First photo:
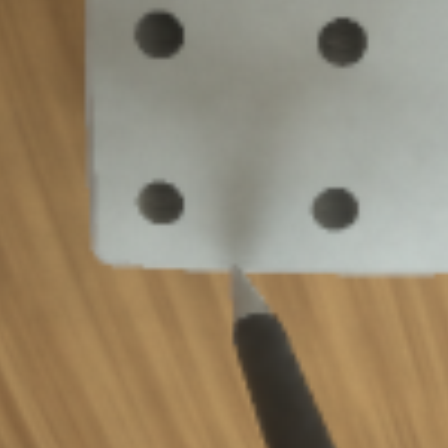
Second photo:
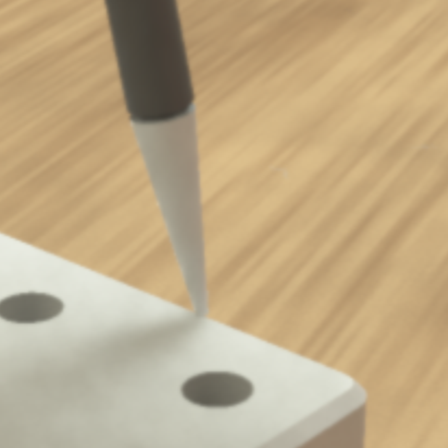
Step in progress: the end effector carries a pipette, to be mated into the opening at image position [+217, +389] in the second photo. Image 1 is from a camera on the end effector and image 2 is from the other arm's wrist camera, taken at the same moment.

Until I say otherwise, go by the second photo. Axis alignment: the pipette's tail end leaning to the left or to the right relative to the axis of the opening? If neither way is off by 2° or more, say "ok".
Left
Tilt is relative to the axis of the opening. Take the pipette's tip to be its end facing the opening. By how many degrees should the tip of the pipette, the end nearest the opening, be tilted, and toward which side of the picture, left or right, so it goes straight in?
11° to the left
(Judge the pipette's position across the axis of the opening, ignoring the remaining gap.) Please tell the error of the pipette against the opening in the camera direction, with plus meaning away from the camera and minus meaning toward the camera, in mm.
+16.8 mm
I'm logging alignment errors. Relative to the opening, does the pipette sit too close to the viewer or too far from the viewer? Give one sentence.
It sits too far from the viewer.
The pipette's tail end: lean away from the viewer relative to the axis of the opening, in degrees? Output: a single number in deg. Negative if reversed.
2
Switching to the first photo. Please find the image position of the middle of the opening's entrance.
[160, 203]
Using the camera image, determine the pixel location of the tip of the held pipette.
[235, 268]
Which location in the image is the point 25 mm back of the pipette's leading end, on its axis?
[257, 332]
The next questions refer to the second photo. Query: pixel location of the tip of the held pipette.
[202, 314]
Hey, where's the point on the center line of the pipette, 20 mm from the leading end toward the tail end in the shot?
[171, 155]
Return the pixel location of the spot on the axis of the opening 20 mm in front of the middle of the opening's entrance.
[220, 220]
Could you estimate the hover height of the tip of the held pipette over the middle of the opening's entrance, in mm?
0.3
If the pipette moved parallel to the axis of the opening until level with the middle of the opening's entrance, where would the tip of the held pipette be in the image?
[202, 316]
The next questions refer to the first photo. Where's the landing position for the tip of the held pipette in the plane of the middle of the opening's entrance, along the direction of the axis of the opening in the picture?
[235, 267]
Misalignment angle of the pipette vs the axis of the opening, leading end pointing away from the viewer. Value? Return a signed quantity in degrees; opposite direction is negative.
7
